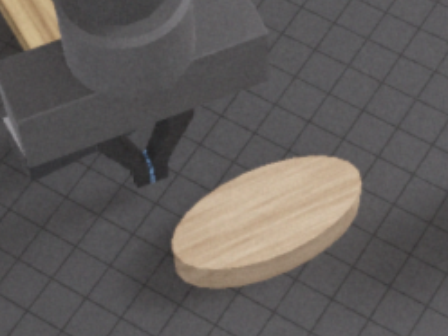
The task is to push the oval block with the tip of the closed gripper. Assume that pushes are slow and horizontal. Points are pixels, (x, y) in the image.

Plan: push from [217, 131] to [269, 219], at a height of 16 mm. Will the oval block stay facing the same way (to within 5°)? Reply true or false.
true

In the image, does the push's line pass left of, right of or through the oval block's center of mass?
Through it

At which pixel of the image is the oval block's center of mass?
[267, 221]

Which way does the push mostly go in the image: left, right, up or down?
down
